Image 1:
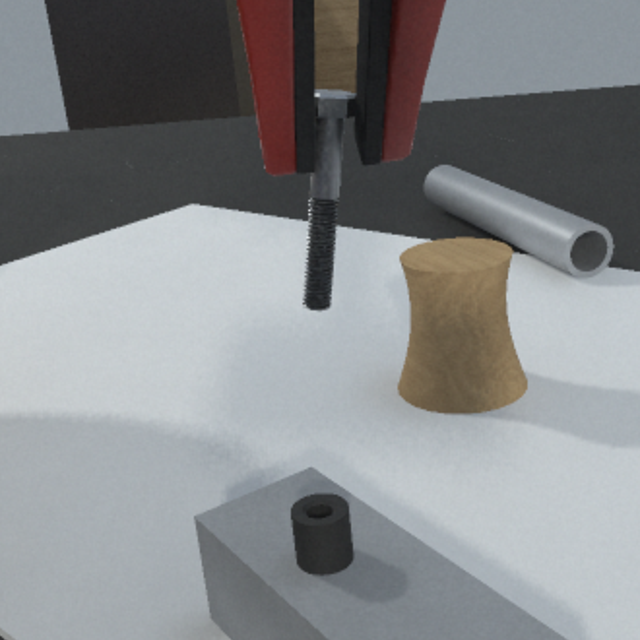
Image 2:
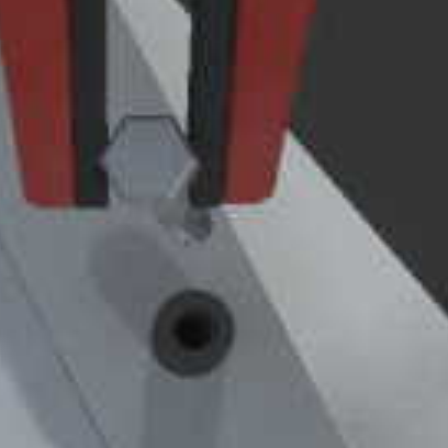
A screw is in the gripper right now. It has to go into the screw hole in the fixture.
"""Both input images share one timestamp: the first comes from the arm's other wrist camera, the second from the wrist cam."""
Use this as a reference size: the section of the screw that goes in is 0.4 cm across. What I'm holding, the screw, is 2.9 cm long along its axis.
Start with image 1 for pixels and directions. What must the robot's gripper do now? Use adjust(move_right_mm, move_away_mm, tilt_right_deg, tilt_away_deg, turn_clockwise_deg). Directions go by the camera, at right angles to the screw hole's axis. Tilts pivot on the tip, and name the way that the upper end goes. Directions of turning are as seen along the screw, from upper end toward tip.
adjust(-2.7, 5.1, -9, -1, 0)
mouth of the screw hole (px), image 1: (319, 508)
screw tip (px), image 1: (316, 306)
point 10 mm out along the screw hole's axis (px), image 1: (313, 451)
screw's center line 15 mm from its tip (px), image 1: (324, 198)
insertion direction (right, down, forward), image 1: [0.10, 0.93, 0.35]
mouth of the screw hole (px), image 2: (194, 329)
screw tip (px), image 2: (190, 225)
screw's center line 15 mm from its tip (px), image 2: (170, 193)
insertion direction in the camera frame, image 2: [0.00, 0.04, 1.00]
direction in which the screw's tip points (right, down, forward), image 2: [0.16, 0.03, 0.99]
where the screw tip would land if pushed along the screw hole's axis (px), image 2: (172, 281)
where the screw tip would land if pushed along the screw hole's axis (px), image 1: (339, 525)

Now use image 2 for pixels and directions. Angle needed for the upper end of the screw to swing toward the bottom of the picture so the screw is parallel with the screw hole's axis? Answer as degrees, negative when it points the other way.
0

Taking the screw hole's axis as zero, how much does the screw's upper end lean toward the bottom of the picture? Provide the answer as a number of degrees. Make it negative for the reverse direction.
0
